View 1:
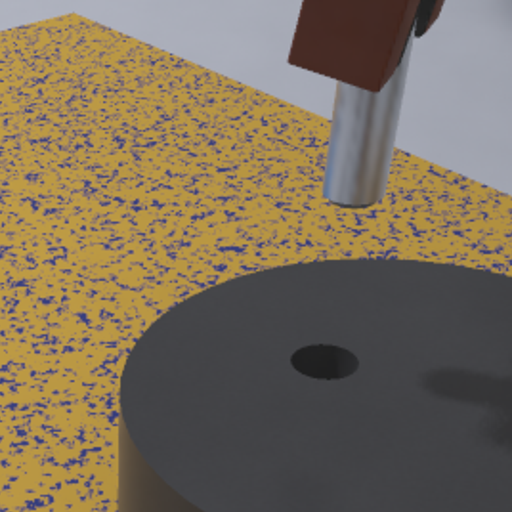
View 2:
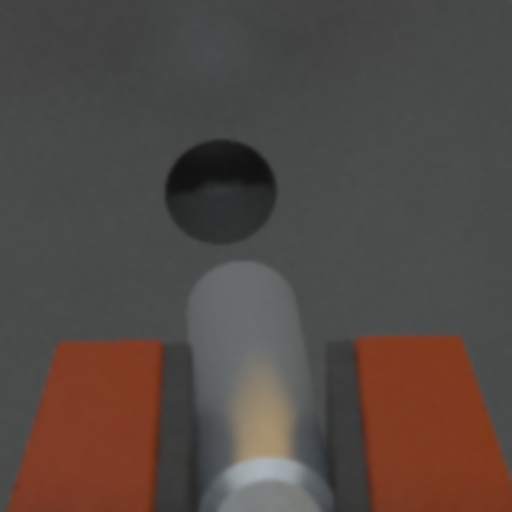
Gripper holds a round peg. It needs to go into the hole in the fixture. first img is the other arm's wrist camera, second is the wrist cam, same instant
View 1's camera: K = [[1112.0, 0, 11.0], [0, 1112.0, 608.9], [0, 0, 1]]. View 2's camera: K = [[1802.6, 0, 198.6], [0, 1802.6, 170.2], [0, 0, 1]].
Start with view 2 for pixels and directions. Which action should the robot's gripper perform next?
It's lined up and straight, so push it straight in.

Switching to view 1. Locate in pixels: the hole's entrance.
(324, 361)

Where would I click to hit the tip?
(352, 198)

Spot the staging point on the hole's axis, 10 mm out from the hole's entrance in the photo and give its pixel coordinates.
(333, 305)

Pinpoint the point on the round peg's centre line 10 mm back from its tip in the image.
(363, 128)

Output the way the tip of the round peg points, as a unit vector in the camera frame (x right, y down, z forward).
[0.06, 0.72, 0.69]

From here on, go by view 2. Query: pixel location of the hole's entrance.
(220, 192)

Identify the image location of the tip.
(241, 307)

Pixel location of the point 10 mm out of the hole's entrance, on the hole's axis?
(225, 230)

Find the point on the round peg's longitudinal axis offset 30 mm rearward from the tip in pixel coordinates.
(264, 491)

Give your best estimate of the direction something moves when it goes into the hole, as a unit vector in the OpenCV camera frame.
[-0.03, -0.33, 0.94]

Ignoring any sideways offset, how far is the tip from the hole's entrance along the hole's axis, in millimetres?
27 mm

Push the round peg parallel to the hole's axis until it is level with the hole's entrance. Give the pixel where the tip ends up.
(227, 193)

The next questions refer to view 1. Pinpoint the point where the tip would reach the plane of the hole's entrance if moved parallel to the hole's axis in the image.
(326, 359)
